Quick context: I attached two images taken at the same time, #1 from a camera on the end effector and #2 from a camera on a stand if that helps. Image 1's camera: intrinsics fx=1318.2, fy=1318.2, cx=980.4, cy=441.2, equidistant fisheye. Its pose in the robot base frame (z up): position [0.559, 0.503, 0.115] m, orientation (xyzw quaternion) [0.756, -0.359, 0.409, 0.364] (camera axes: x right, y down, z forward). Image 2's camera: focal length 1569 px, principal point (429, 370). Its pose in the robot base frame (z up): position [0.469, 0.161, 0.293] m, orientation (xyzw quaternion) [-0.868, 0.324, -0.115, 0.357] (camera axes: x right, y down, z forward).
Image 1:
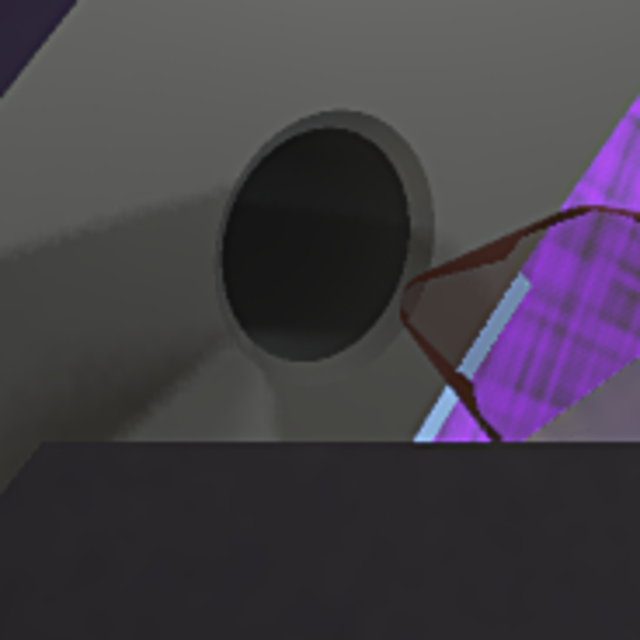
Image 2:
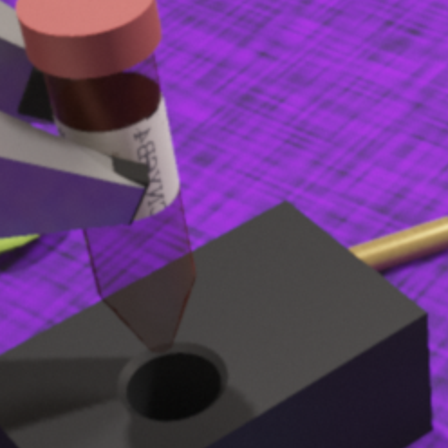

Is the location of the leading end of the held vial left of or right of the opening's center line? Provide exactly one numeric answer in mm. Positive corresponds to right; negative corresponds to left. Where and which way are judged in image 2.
-1.1
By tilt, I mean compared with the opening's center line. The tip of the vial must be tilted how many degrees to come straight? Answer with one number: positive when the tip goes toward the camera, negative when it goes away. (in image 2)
-2°
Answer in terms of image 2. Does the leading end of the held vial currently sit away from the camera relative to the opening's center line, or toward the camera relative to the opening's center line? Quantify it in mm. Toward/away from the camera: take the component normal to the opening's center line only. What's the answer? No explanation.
2.5 mm toward
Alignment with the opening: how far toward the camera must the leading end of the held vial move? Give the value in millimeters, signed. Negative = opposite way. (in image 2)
-2.5
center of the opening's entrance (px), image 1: (330, 249)
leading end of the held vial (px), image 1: (423, 304)
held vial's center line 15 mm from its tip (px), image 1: (527, 330)
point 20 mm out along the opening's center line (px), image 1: (451, 284)
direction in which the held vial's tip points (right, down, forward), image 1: [-0.88, -0.22, 0.42]
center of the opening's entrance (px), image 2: (172, 381)
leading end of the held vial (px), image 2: (160, 345)
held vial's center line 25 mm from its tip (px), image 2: (143, 268)
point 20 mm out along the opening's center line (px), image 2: (160, 325)
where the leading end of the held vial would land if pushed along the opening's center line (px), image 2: (170, 388)
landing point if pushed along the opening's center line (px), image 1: (330, 274)
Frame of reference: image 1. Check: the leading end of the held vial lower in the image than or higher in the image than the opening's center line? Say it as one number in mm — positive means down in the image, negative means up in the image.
2.6
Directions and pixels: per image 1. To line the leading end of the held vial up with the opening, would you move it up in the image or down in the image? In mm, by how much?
2.6 mm up
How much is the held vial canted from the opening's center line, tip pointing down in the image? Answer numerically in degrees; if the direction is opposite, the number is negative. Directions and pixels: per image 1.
2
